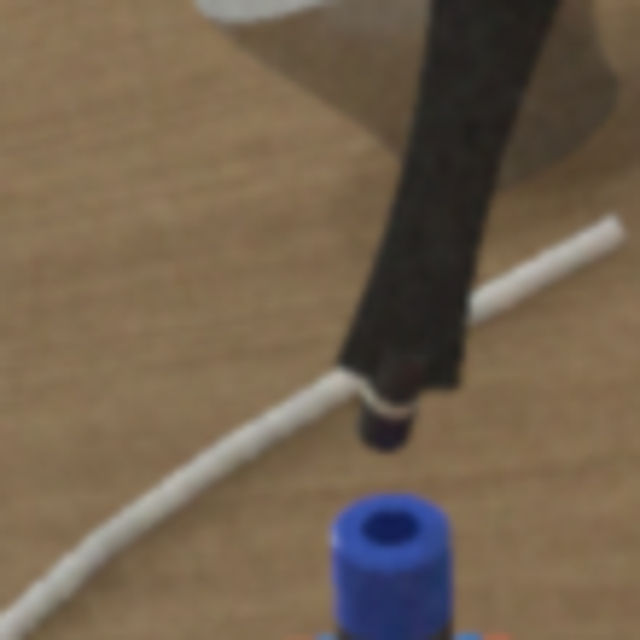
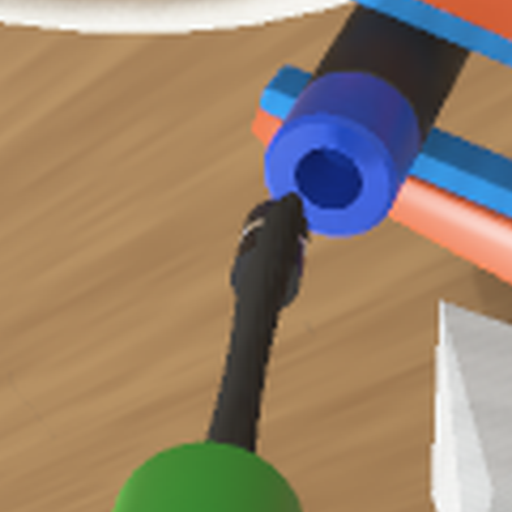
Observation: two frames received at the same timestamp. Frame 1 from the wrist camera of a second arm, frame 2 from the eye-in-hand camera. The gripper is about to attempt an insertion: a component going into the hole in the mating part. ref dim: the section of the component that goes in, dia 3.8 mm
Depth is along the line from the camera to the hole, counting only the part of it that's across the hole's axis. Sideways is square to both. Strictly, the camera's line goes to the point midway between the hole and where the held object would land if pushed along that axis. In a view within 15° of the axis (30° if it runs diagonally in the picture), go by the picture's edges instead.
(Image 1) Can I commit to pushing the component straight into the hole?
No. Tilt the component's tail end 13° to the left and 9° away from the viewer, pivoting on its leading end. Move the component 1.2 mm toward the viewer. Then guide it straight in.
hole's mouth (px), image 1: x=391, y=527
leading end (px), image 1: x=382, y=434
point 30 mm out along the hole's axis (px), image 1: x=376, y=134
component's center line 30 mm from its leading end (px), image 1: x=474, y=74
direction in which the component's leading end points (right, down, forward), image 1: [-0.20, 0.87, 0.45]
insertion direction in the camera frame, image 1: [0.03, 0.94, 0.33]
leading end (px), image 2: x=277, y=229
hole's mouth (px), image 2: x=328, y=179
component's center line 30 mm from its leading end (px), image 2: x=228, y=443
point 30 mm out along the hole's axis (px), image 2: x=171, y=455
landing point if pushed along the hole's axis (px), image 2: x=307, y=177
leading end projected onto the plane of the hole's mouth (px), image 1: x=385, y=516
